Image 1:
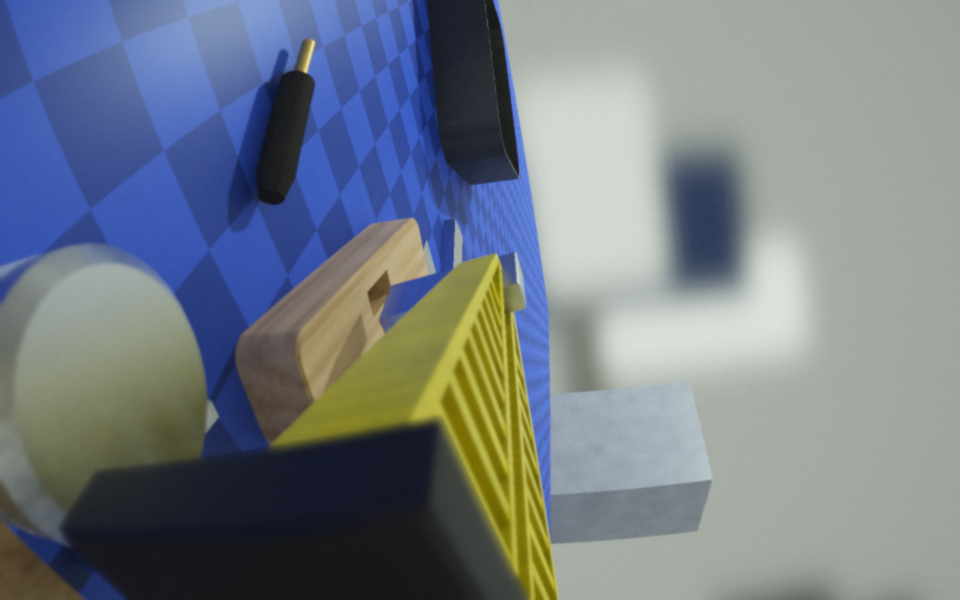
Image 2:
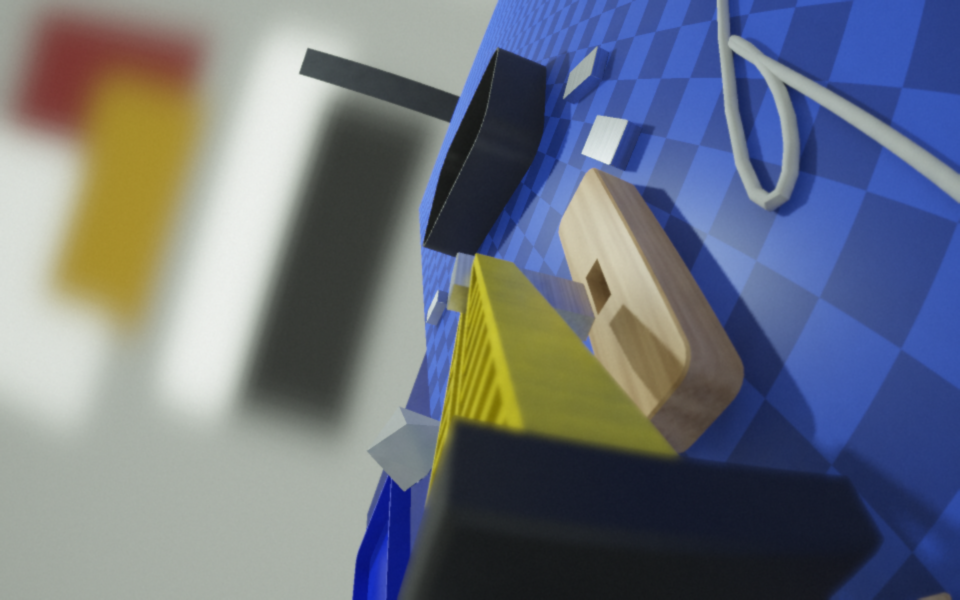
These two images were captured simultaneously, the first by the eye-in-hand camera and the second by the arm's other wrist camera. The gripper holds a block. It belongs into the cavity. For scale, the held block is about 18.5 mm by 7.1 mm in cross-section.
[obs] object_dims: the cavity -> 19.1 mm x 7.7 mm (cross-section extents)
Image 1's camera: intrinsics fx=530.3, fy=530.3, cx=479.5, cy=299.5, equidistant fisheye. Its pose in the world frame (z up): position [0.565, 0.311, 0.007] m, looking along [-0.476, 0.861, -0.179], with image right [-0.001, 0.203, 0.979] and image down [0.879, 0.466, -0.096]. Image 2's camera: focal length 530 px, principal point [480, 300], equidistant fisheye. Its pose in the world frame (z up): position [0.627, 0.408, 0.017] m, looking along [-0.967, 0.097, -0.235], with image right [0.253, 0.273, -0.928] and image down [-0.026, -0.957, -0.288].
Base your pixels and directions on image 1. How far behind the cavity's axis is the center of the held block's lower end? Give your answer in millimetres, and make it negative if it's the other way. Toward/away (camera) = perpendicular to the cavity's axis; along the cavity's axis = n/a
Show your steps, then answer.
Image 1: tip at [389, 312], cavity at [380, 292]
Image 2: tip at [585, 311], cavity at [597, 285]
Let g be the gap along the axis, d the offset away from image 1's camera, and s the offset downward in image 1
s ≈ 5.9 mm
In image 1 it looks 1.7 mm out along the axis: 0.93 g + 0.36 d - 0.01 s = 1.7
In image 2 it looks 7.4 mm across the axis (down is positive): -0.75 d - 0.66 s = 7.4
Solving: g = 7.7 mm, d = -15.1 mm
Answer: -15.1

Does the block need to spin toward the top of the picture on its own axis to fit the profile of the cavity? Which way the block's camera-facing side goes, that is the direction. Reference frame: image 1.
yes

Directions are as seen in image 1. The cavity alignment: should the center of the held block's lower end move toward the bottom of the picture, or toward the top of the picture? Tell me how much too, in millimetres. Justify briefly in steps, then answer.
Tip at [389, 312], cavity at [380, 292]
Gap along the axis ≈ 7.6 mm
Pushed straight in, it lands at [362, 315]
Its miss has a component of 21.3 px toward the bottom of the picture
Scale that way ≈ 3.58 px/mm
Offset = 21.3 / 3.58 = 5.9 mm
Answer: 5.9 mm up

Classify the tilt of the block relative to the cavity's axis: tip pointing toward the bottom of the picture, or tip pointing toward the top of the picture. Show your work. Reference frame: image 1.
Tip at [389, 312]
30 mm back along its center line: [499, 284]
If it were straight, that would be at [502, 301]
The difference has a component of 18.0 px toward the top of the picture
At about 4.0 px/mm, that's 18.0 / 4.0 = 4.5 mm
Its rear end leans asin(4.5 / 30) = 9° that way, so its tip points toward the bottom of the picture
Answer: down

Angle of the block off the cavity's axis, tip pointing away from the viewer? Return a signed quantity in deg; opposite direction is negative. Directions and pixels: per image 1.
-1

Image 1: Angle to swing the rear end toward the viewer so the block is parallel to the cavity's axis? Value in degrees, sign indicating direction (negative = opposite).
1
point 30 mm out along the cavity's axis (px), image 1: [480, 281]
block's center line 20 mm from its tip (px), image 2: [511, 293]
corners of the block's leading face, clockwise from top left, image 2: [584, 283], [596, 317], [586, 341], [576, 305]
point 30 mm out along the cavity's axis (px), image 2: [502, 252]
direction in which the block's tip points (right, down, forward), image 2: [0.97, 0.23, 0.10]
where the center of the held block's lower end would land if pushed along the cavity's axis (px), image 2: [610, 319]

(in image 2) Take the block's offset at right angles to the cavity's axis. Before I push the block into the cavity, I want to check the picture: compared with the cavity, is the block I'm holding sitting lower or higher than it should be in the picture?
lower

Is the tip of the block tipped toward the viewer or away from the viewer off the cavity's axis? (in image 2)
toward

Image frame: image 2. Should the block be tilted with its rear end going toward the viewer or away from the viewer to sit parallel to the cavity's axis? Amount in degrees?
8° toward
